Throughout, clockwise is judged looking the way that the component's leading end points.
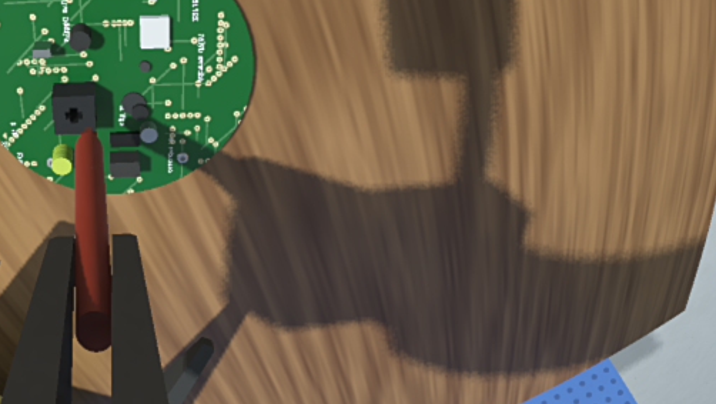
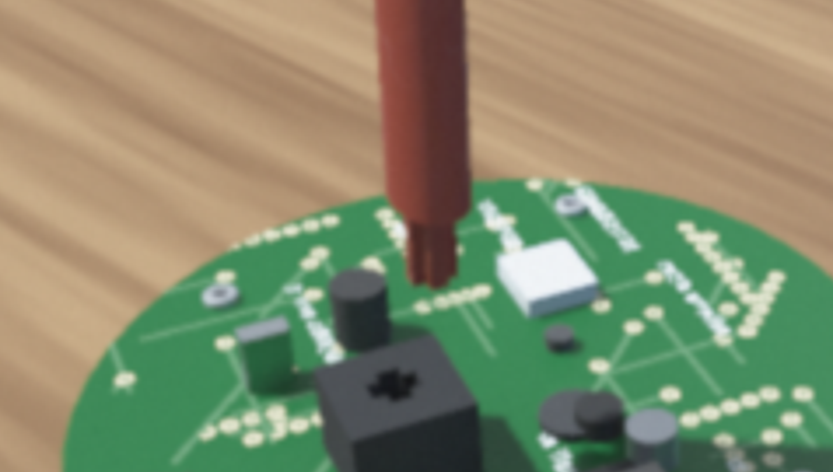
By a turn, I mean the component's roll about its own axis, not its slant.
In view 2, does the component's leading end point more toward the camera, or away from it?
away

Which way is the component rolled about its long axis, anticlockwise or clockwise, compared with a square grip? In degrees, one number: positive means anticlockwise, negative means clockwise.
0.0
